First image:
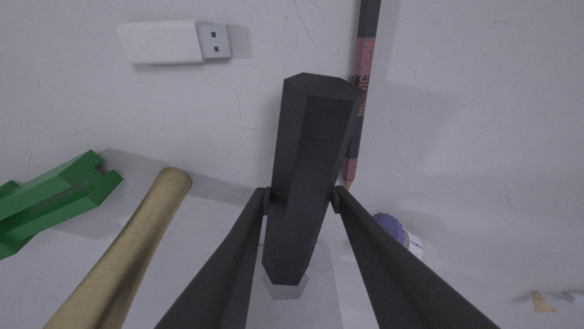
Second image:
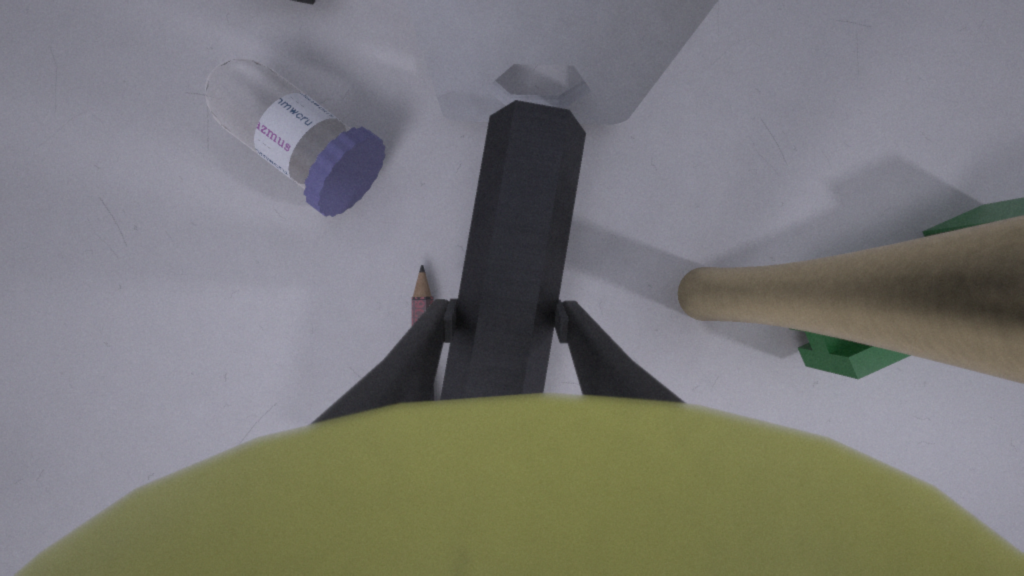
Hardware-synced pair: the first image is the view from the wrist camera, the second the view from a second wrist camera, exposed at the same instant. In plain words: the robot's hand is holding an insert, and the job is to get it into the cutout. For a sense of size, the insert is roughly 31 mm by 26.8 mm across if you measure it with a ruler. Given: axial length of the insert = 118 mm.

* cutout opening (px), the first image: [286, 277]
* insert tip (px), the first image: [285, 264]
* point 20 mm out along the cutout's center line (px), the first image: [285, 259]
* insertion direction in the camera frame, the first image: [0.02, 0.82, 0.57]
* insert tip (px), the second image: [538, 124]
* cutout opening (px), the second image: [538, 90]
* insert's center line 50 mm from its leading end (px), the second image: [511, 280]
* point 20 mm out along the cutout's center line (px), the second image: [538, 154]
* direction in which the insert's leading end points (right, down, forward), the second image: [0.17, -0.99, 0.04]
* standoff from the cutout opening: 9.4 mm
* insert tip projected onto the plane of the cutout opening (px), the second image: [538, 95]
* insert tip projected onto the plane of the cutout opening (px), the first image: [285, 272]
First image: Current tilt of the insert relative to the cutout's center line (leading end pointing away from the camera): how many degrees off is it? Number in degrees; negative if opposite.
1
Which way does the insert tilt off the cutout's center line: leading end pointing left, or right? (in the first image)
left
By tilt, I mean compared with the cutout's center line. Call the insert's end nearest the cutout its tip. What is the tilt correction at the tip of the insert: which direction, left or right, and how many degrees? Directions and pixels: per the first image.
Right, 9°
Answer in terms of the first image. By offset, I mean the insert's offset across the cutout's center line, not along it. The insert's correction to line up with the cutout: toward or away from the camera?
Toward
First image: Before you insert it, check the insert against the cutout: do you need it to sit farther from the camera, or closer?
Closer
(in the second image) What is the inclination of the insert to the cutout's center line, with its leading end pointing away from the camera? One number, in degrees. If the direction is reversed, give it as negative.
2
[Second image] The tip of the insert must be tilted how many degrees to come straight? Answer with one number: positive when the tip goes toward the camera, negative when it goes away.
+2°
